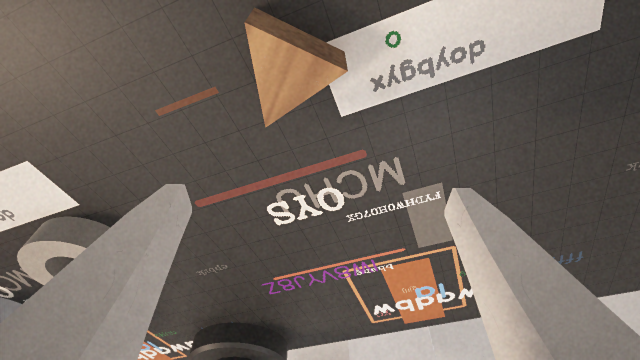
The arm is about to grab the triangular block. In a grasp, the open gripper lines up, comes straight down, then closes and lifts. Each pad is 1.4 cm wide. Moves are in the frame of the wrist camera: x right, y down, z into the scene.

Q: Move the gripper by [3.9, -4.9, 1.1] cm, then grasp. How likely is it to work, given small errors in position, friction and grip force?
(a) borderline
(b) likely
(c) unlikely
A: c

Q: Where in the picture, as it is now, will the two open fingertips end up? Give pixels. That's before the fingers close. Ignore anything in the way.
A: [295, 73] and [532, 77]

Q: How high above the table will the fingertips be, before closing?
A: 1.0 cm

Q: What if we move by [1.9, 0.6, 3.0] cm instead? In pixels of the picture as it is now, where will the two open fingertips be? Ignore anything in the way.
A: [255, 205] and [463, 208]

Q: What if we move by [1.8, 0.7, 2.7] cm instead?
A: [251, 207] and [463, 210]
